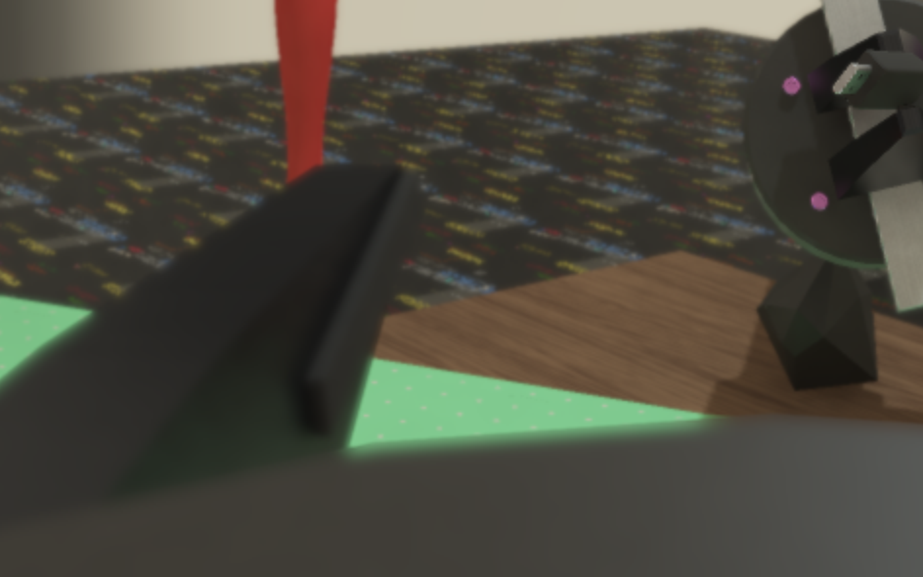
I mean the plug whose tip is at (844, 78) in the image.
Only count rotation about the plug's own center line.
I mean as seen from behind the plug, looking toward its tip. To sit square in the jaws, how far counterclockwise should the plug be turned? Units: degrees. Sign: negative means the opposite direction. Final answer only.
31
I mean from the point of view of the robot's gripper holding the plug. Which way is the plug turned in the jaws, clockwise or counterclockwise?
clockwise
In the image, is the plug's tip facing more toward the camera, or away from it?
toward
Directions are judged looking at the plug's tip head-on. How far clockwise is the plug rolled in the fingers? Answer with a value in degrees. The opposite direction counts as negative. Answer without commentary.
-31
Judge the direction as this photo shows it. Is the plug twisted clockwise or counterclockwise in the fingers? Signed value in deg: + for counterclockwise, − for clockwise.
31
